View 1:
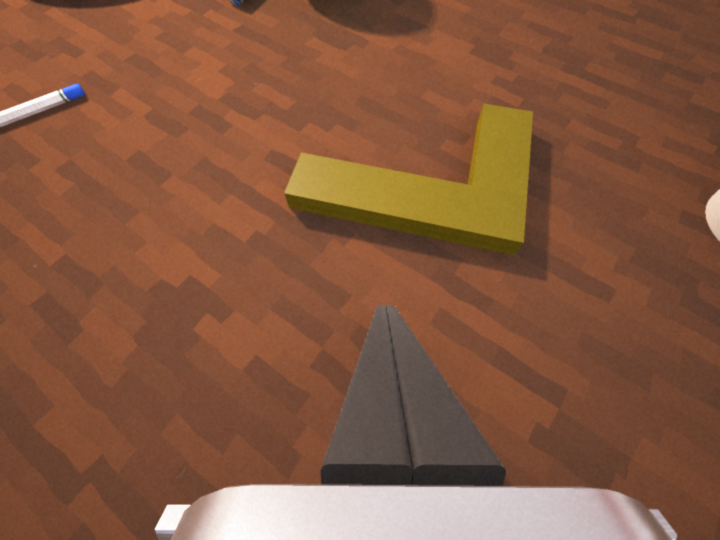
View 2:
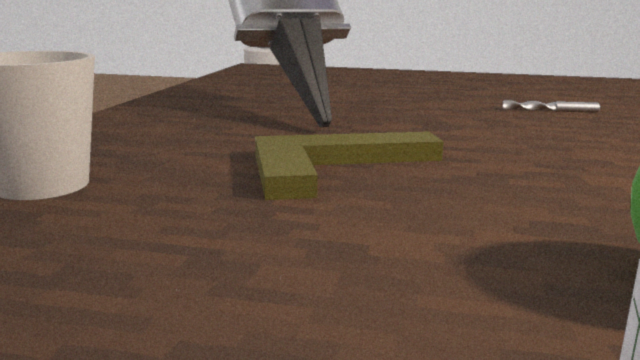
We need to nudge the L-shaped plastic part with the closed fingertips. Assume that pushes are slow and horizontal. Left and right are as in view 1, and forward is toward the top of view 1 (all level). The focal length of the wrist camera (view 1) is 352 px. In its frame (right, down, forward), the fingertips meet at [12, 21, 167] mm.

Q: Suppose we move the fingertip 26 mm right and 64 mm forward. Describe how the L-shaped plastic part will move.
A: It slides along with almost no turn.

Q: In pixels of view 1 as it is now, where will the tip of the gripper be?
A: [428, 200]

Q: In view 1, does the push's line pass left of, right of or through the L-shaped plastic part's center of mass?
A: Through it

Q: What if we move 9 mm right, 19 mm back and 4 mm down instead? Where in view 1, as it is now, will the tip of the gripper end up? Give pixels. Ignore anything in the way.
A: [405, 354]

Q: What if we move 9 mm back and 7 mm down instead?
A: [385, 336]

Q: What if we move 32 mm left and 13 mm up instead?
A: [315, 304]
